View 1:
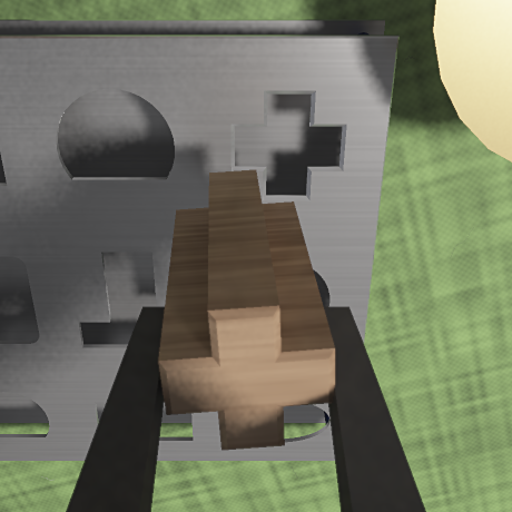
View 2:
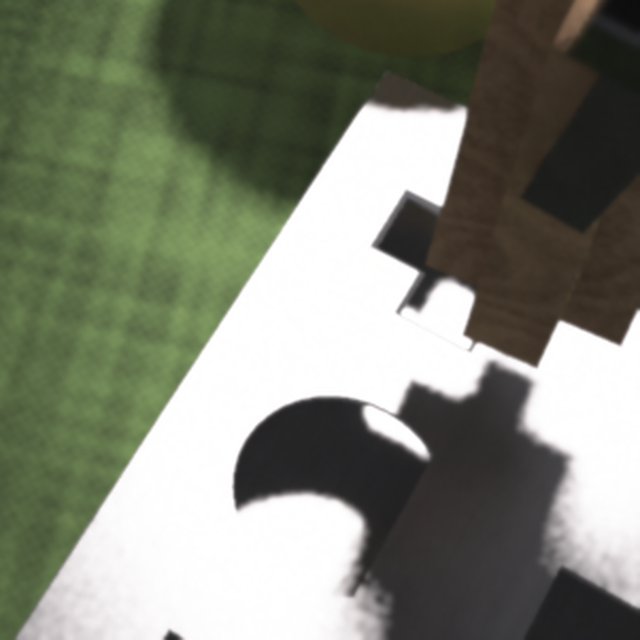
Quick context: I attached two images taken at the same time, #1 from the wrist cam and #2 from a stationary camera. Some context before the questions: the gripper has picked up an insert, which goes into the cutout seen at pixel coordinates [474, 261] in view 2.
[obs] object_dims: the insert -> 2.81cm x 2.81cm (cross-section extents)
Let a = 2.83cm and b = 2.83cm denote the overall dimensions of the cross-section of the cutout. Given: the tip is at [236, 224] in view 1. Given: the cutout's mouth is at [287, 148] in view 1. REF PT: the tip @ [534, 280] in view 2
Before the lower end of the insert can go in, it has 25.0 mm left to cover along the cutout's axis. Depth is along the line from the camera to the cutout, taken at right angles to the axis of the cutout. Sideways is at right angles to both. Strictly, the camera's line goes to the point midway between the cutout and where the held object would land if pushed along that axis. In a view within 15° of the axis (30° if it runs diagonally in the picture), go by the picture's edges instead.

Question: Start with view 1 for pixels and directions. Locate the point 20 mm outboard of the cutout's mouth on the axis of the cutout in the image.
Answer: [292, 177]
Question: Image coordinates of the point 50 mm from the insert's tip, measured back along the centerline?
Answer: [245, 336]
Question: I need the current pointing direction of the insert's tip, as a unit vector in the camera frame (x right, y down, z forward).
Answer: [-0.04, -0.49, 0.87]
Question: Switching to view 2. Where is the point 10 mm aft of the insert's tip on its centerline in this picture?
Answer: [548, 241]
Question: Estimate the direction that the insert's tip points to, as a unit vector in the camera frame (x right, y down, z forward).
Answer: [0.07, 0.60, 0.80]
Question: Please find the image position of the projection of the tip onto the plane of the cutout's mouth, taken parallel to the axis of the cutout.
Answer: [498, 358]
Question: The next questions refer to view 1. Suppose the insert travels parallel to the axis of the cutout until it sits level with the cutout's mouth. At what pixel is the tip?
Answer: [237, 184]
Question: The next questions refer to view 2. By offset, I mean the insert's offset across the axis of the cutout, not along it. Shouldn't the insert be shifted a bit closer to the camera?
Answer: No
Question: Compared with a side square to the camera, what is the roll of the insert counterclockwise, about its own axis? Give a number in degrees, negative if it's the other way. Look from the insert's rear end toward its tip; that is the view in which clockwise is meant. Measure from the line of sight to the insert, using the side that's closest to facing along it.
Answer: -4
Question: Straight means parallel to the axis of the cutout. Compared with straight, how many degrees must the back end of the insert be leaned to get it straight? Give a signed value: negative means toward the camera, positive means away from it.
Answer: -3°
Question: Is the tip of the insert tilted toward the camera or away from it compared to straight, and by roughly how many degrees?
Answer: Toward the camera, 3°
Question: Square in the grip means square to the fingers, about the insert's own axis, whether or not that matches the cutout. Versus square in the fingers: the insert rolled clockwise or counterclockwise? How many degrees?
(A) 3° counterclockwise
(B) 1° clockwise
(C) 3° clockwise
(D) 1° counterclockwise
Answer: A
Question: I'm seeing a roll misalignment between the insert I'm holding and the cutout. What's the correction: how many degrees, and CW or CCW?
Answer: 3° CW
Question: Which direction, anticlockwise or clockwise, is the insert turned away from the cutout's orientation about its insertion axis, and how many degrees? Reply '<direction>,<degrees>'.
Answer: anticlockwise,3
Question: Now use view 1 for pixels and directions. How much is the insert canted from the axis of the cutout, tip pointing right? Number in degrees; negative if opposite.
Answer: -3
